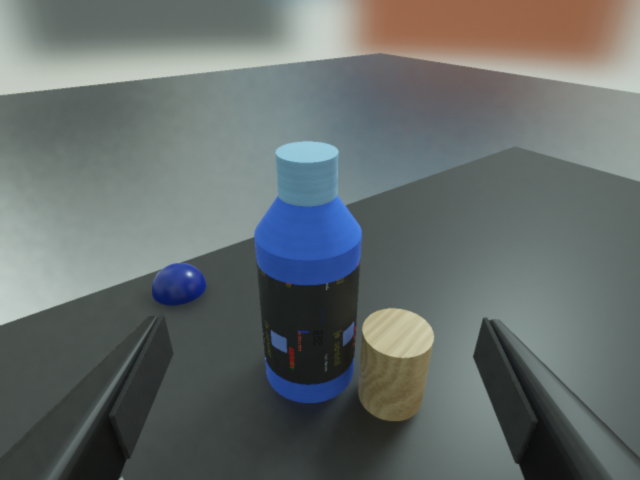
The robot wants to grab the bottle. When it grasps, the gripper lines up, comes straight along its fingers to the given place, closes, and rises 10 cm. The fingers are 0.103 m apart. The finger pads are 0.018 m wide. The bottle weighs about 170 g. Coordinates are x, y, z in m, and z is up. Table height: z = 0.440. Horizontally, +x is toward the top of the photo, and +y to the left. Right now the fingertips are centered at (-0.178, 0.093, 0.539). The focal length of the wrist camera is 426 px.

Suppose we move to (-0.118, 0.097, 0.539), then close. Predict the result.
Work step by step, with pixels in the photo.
Open fingertips: (200, 242) and (427, 244)
Their height above the table: 0.099 m
Way in: clear.
The fingers overlap it by 0.008 m from their tips.
They meet a corner or a slope.
That's too steep for friction to hold.
Answer: It slips out as the fingers close.

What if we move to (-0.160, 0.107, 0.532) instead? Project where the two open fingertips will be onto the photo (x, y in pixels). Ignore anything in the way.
(150, 315) and (421, 318)
